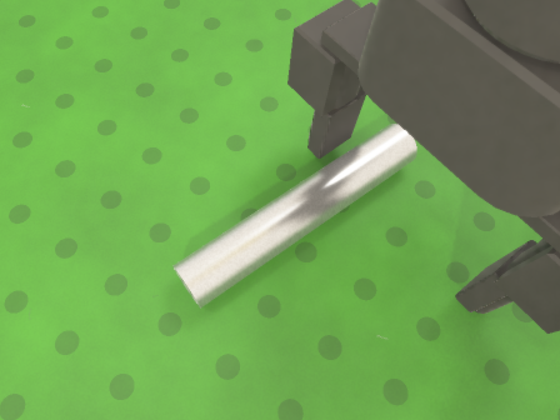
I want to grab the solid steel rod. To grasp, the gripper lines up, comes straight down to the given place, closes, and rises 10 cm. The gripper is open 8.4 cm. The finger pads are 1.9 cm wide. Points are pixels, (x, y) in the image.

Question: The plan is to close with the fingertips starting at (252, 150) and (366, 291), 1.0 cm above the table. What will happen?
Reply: It's held firmly, and lifts cleanly.
